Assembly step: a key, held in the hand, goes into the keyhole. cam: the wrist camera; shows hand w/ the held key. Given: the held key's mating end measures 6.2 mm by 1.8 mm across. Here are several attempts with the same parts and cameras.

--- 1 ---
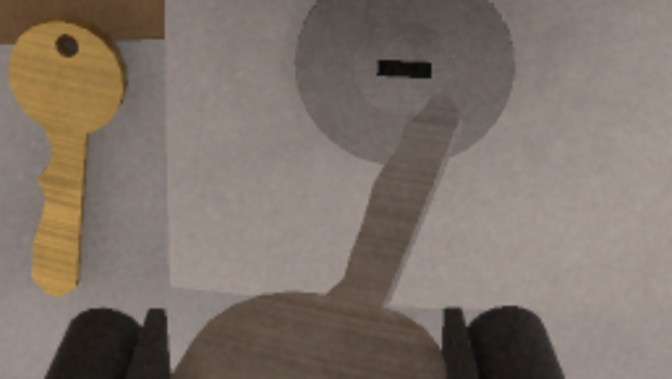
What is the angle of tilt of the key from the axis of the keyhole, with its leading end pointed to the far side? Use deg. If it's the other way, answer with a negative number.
-15
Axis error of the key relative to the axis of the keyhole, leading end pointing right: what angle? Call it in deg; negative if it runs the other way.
+15
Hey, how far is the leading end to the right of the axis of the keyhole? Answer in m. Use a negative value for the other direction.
+0.0044
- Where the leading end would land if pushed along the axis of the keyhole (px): [440, 73]
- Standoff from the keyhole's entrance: 0.0089 m

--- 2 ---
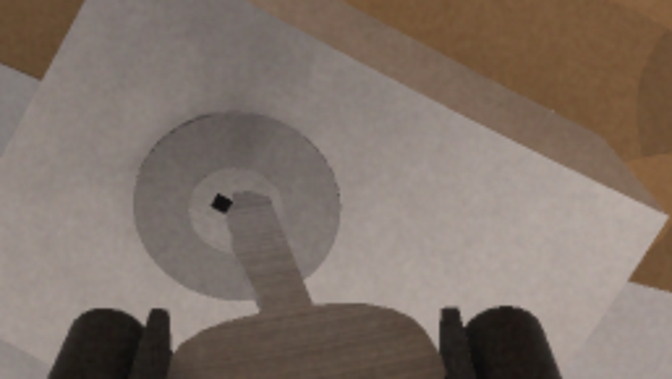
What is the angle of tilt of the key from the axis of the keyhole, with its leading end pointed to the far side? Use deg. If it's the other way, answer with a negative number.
+2
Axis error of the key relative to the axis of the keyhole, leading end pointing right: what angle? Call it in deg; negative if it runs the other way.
-9
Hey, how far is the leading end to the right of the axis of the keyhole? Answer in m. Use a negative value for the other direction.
+0.0004
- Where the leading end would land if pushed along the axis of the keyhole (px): [244, 176]
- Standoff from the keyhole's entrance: 0.0076 m

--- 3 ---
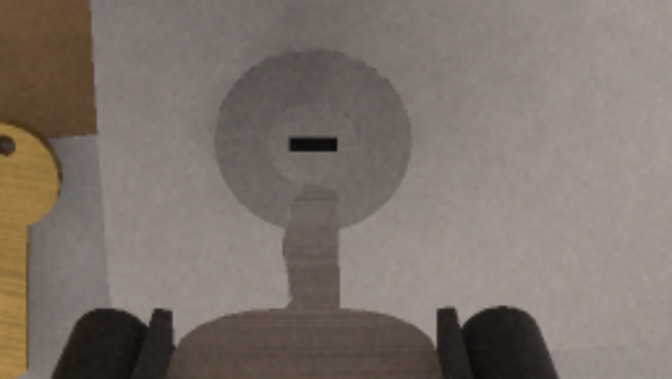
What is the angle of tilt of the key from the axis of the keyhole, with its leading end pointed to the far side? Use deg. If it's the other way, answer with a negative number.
0
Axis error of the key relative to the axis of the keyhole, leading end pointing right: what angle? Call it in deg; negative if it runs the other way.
0
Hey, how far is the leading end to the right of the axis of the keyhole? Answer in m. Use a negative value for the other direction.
0.0000
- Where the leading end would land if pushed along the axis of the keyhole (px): [312, 144]
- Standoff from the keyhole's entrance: 0.0169 m

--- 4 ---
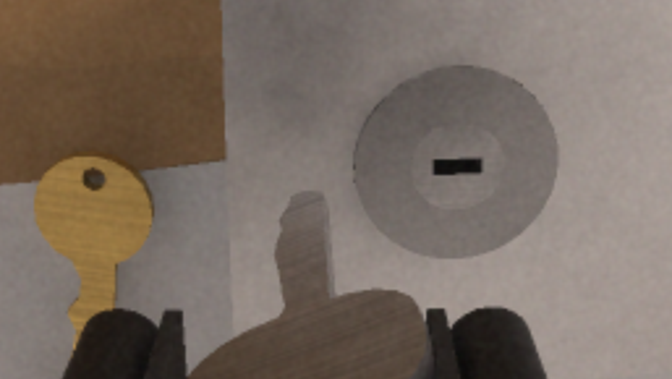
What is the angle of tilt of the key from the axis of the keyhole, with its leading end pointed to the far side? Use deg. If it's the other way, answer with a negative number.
0
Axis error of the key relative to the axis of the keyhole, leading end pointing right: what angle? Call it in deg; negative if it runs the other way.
0
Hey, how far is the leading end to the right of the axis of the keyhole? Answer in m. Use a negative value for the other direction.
-0.0200
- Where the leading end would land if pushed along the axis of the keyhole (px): [300, 176]
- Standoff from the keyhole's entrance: 0.0082 m

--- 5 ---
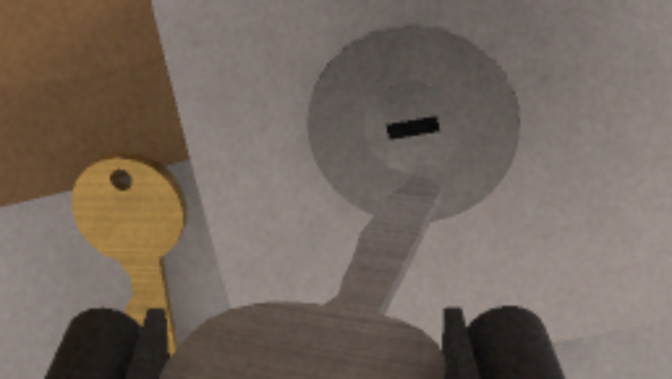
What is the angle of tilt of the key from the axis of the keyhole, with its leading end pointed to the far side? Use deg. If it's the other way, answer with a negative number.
-2
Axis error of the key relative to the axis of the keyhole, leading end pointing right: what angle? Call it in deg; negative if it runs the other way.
+9
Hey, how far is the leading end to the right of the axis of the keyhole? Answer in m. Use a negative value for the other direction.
+0.0017
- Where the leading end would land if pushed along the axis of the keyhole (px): [422, 158]
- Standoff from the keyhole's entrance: 0.0083 m

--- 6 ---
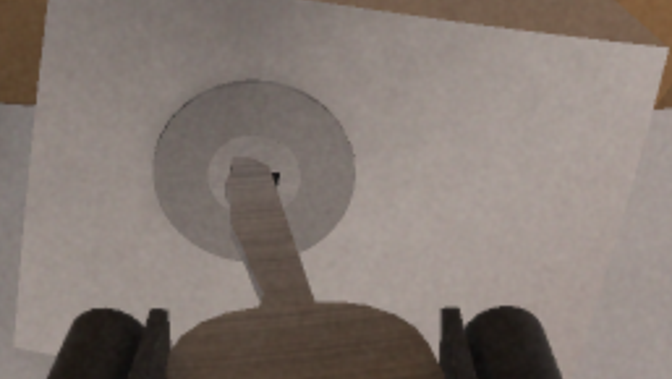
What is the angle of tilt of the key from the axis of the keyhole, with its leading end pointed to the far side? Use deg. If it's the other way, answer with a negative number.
-1
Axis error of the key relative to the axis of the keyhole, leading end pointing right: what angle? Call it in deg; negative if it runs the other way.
-8
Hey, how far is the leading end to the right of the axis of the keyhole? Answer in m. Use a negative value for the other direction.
-0.0018
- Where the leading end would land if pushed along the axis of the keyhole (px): [240, 124]
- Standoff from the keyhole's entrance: 0.0121 m
